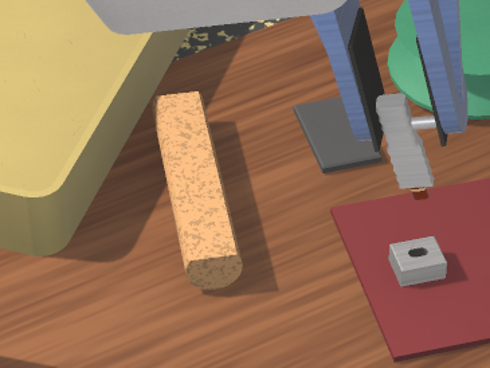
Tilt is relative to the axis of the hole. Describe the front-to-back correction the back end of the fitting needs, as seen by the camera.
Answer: Leaning away from the camera

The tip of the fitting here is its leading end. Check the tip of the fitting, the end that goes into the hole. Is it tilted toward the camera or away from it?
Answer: Away from it

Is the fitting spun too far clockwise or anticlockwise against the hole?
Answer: clockwise

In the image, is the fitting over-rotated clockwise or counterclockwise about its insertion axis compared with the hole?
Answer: clockwise

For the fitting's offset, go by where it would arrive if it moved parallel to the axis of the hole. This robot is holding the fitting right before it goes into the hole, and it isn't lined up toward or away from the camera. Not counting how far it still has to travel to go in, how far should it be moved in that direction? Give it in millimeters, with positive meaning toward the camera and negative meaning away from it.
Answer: +6 mm

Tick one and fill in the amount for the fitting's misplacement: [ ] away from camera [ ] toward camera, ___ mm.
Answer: Away from camera, 6 mm

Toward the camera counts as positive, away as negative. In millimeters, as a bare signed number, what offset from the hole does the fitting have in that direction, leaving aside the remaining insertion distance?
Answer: -6

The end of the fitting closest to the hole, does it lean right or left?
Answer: It leans right.
